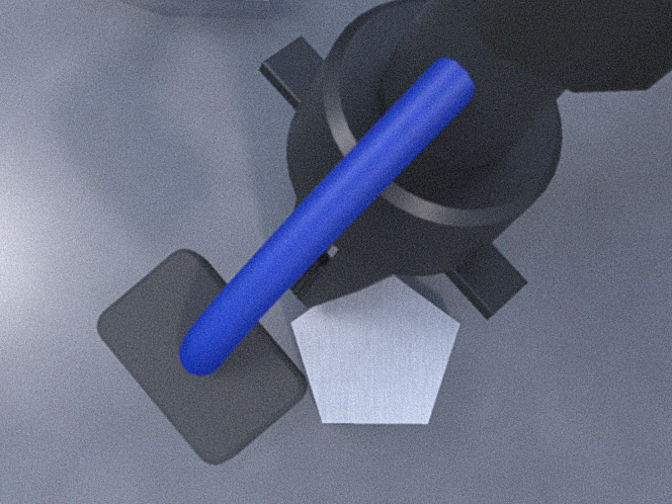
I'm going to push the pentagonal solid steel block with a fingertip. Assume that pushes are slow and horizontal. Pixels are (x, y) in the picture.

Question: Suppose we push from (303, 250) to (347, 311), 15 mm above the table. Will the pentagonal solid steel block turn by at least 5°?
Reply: No
